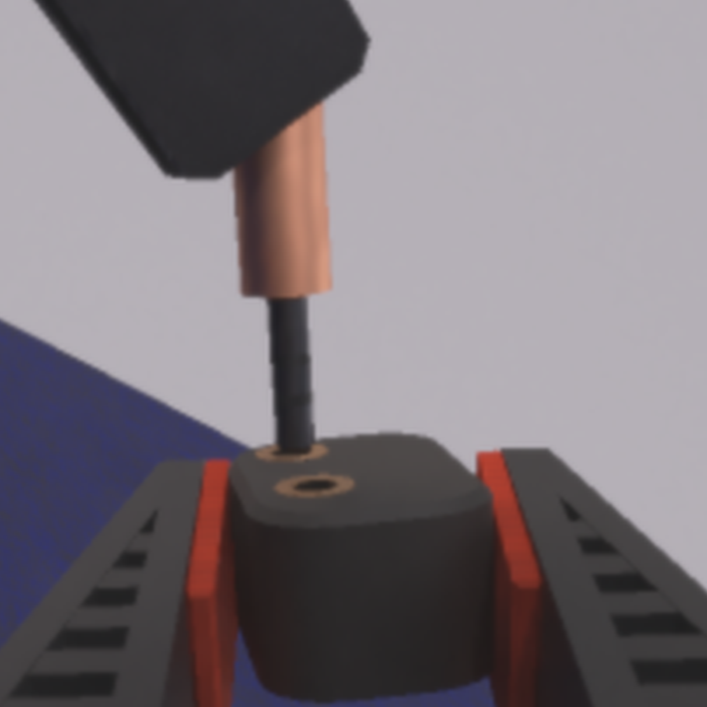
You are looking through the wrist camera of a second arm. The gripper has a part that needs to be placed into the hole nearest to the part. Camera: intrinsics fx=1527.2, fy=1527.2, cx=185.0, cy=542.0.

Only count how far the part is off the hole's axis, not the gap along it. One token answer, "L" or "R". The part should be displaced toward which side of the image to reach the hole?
R
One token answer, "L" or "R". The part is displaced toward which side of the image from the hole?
L
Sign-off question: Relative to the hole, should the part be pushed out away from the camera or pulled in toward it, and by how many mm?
In toward the camera, 2.4 mm
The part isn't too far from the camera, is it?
Yes, it is.
